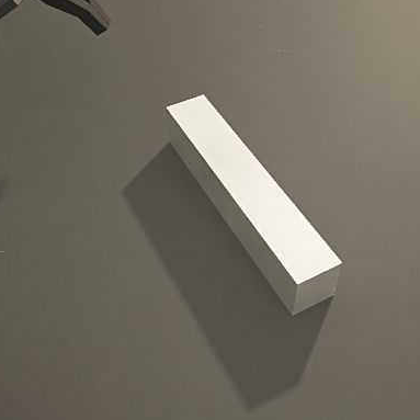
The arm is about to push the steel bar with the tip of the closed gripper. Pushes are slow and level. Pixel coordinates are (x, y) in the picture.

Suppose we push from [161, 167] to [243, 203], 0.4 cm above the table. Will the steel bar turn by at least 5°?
Yes
